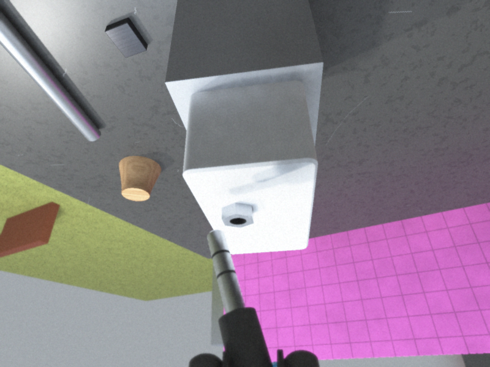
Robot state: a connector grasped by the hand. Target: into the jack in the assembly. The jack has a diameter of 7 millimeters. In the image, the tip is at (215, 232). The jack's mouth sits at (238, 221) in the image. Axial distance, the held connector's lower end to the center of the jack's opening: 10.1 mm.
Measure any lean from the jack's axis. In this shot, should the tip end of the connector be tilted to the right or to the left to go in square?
It should be tilted to the right.
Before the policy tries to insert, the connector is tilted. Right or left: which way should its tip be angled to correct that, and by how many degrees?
Right, 14 degrees
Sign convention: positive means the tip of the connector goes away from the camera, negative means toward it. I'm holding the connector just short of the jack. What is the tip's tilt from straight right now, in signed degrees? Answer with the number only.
11
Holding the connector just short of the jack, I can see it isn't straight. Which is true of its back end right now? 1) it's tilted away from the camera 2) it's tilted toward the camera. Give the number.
2
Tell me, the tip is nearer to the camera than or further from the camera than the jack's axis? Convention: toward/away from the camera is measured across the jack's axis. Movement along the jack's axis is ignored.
Nearer
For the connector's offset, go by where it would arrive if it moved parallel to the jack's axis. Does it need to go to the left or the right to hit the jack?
right
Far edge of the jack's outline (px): (237, 224)
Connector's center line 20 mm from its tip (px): (228, 284)
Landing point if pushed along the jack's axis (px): (215, 207)
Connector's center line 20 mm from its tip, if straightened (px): (213, 290)
